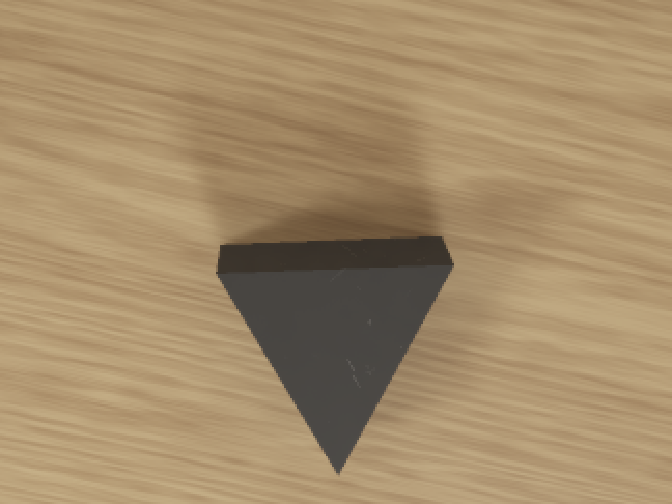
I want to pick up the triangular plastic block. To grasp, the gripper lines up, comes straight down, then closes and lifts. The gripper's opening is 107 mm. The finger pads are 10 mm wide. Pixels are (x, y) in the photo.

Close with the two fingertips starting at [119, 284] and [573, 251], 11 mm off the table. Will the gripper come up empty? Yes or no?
No
